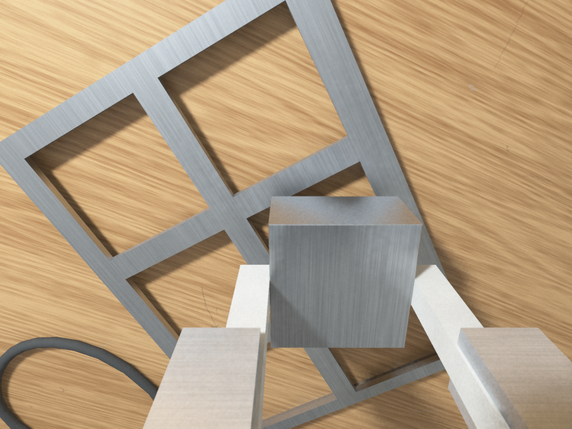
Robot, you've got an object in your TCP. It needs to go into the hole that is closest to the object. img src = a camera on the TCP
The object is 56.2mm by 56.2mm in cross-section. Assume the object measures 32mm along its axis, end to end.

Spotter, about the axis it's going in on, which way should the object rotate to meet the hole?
Counterclockwise
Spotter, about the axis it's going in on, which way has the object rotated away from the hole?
Clockwise
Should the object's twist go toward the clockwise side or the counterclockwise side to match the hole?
counterclockwise
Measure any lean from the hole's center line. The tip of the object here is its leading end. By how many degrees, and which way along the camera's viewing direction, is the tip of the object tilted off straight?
2° away from the camera
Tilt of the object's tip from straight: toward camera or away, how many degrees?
Away, 2°
